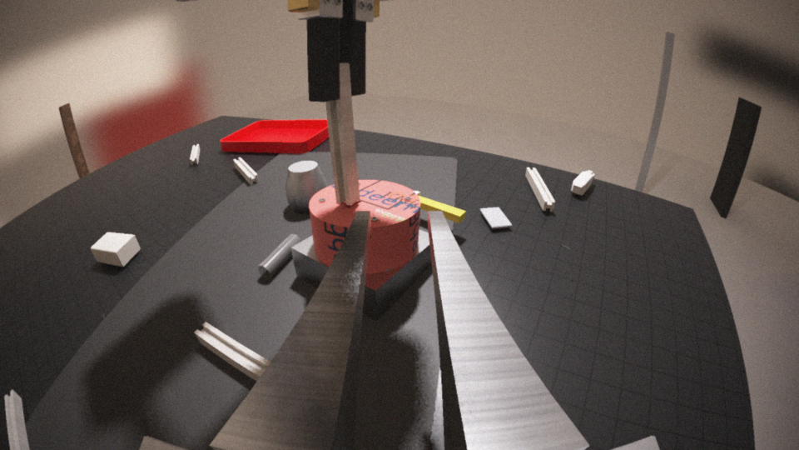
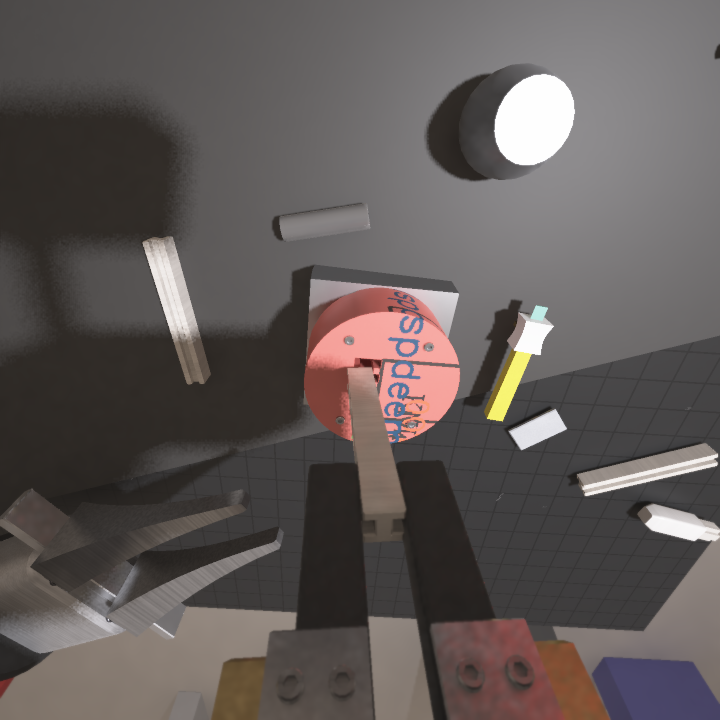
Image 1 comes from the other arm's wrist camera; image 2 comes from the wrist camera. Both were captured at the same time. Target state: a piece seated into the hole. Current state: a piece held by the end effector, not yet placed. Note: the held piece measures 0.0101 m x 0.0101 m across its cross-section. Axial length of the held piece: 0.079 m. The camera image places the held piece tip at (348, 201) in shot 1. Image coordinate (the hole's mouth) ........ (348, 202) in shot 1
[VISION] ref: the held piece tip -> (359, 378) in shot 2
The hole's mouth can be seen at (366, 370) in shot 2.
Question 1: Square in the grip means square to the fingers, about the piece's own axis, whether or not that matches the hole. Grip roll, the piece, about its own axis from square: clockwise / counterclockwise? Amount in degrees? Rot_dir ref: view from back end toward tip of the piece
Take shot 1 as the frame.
0.0°
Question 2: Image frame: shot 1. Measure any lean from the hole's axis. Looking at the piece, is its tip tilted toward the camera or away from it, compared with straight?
toward
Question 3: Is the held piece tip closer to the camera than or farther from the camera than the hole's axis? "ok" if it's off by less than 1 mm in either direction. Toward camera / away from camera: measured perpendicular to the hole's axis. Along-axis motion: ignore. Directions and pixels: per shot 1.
Closer
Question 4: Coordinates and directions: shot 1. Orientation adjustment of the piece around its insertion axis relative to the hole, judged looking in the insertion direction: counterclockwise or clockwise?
clockwise
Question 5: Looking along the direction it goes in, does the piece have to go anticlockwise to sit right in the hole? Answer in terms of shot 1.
No
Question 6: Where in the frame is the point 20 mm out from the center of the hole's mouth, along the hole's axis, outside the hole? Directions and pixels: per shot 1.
(347, 170)
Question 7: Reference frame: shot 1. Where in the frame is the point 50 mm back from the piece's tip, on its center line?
(340, 116)
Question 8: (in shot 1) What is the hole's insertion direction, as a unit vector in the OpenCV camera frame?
[-0.02, 0.87, 0.49]
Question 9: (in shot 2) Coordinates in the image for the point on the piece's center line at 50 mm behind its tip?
(371, 451)
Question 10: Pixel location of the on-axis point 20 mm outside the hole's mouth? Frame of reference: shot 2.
(370, 397)
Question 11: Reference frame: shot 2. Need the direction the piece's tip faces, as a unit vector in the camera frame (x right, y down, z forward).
[-0.08, -0.41, 0.91]
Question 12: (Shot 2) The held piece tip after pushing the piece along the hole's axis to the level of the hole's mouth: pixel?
(359, 375)
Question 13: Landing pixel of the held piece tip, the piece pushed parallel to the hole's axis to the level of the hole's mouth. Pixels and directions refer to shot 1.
(348, 204)
